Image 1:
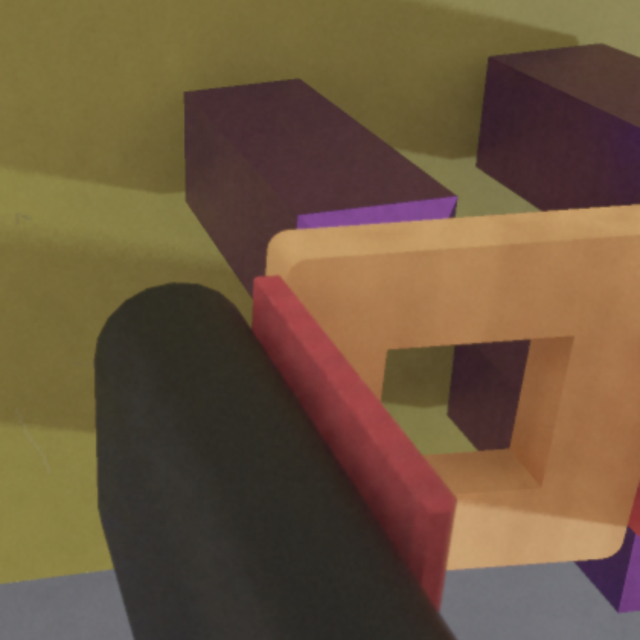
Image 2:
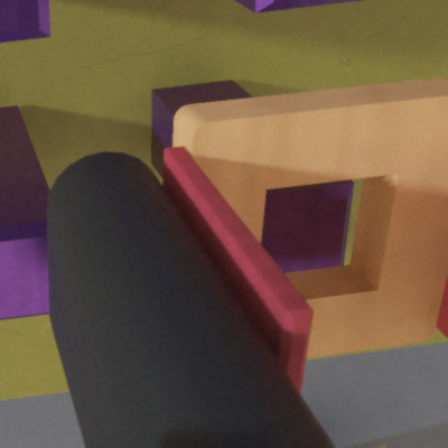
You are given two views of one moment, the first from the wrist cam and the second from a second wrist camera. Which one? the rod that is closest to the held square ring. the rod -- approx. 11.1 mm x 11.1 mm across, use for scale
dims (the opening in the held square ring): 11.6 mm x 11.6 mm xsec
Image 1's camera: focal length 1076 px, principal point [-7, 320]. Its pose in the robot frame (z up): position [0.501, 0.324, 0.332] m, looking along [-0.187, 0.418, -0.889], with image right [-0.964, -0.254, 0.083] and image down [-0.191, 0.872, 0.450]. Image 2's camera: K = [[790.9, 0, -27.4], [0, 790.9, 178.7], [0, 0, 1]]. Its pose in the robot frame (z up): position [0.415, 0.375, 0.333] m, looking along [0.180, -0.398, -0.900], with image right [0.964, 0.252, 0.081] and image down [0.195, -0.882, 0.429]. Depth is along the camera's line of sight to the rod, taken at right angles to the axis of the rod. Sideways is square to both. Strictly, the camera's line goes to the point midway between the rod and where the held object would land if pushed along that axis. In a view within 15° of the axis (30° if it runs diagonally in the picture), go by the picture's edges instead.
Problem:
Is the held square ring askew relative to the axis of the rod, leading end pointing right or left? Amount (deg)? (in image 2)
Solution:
Left, 3°
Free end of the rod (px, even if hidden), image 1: [378, 286]
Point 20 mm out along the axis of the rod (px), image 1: [531, 446]
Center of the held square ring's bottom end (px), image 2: [298, 218]
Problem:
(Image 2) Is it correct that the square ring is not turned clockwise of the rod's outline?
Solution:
No
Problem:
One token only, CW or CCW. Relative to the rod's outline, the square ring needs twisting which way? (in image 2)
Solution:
CCW
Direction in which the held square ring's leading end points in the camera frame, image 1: [-0.04, -0.47, 0.88]
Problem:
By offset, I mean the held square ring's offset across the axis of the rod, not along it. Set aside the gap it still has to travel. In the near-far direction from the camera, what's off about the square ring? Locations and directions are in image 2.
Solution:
It's too near the camera.
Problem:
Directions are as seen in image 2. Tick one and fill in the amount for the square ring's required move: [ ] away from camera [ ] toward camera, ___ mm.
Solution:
Away from camera, 6.1 mm
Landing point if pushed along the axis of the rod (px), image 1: [410, 352]
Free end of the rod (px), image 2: [299, 243]
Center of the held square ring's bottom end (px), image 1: [438, 384]
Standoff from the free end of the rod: 4.5 mm
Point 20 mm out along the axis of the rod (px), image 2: [416, 372]
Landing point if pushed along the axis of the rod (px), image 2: [277, 196]
